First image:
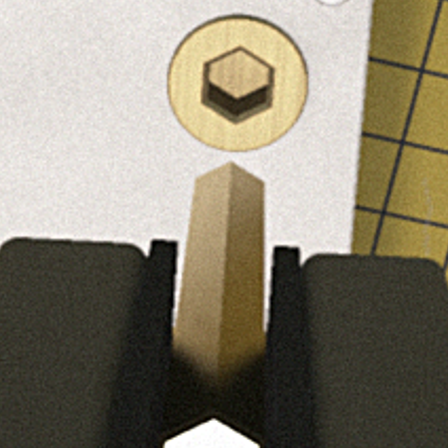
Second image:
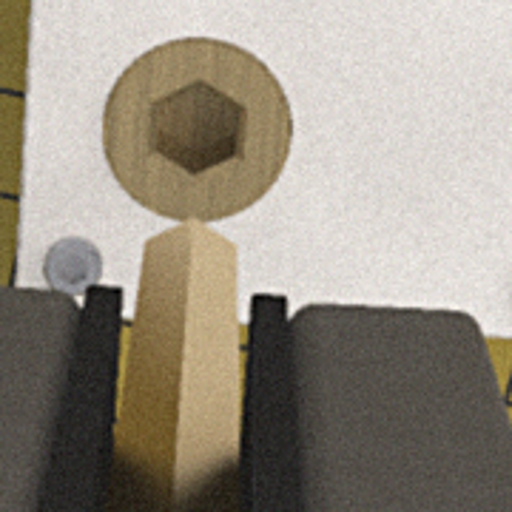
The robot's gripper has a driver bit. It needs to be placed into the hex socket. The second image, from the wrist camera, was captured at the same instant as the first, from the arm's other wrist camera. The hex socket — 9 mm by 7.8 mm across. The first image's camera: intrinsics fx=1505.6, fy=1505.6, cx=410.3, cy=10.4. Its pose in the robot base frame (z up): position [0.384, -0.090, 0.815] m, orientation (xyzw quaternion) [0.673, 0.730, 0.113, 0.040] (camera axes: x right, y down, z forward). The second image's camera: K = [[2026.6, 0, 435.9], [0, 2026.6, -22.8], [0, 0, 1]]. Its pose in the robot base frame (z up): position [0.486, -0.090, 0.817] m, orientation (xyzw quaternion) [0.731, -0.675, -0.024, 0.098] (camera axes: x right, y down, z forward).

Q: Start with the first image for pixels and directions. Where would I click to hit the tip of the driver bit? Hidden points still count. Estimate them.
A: (228, 197)

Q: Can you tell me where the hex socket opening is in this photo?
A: (237, 85)

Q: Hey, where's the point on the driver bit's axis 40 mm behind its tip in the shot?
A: (216, 375)

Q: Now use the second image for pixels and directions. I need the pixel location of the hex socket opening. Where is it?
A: (197, 132)

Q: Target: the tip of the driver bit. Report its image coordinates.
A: (189, 266)

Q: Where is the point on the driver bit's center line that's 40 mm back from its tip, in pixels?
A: (173, 488)

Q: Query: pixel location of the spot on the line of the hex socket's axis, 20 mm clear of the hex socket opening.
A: (193, 190)

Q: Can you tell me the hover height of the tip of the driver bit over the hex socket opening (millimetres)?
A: 42 mm

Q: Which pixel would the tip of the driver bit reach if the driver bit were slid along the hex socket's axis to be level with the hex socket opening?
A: (199, 130)

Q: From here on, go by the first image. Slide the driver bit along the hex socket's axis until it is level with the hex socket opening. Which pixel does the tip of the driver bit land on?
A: (236, 87)

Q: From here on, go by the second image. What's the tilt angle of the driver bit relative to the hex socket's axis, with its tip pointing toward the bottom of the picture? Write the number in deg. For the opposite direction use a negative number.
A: 0
